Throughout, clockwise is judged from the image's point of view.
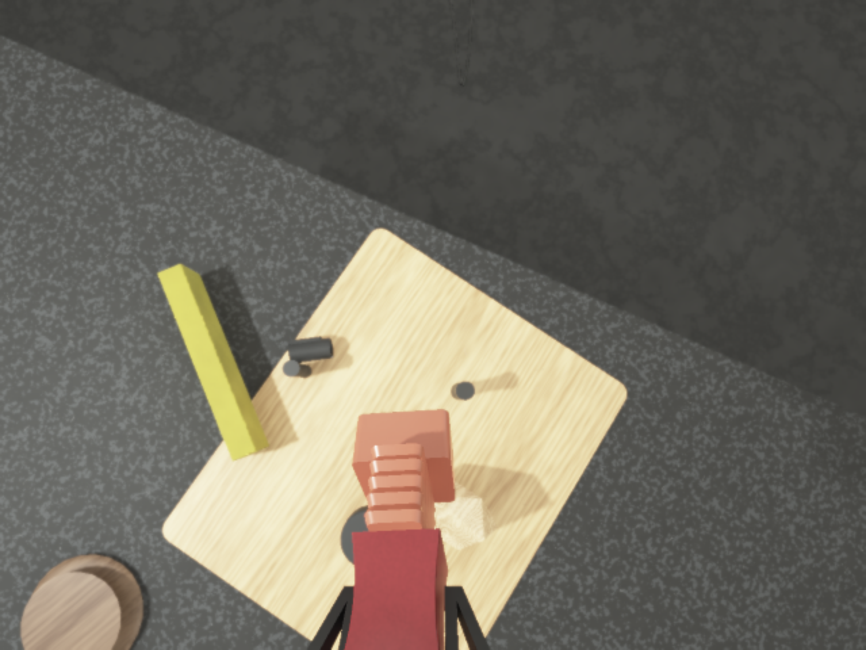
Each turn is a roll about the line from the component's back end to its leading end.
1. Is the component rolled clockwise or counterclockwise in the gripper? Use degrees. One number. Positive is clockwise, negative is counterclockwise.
-5
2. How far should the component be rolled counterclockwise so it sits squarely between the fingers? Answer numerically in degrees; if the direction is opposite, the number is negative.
-5
